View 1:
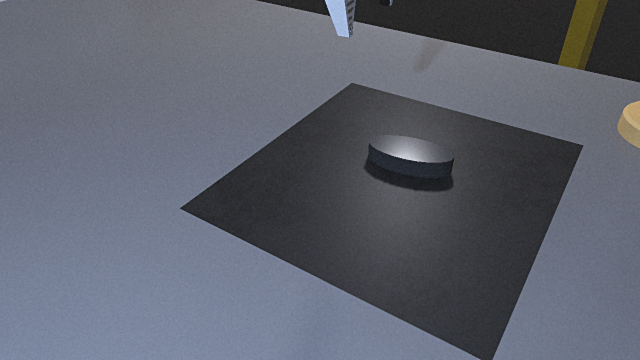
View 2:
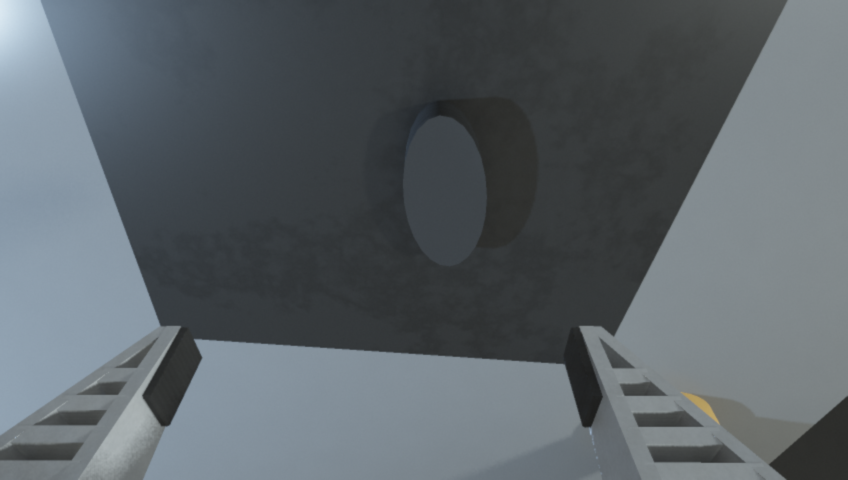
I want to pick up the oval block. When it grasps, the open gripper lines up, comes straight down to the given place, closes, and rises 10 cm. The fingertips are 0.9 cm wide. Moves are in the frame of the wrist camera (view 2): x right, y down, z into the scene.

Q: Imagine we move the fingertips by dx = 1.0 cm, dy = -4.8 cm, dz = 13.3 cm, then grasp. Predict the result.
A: It's held firmly, and lifts cleanly.

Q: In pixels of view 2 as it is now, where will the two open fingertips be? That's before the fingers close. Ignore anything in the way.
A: (350, 185) and (502, 184)

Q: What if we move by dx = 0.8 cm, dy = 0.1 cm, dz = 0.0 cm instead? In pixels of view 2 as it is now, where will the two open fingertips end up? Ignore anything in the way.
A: (236, 348) and (606, 348)

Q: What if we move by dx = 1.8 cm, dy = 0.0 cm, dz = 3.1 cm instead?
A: (321, 316) and (598, 316)

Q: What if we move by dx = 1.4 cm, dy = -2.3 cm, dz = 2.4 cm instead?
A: (297, 230) and (592, 229)

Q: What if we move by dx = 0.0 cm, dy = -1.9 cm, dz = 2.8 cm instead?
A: (248, 247) and (533, 246)

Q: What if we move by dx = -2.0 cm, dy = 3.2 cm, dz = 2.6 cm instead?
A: (168, 442) and (457, 443)

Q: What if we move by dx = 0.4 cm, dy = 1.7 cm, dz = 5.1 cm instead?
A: (287, 359) and (527, 360)

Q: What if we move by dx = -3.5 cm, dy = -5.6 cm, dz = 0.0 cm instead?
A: (25, 67) and (393, 65)
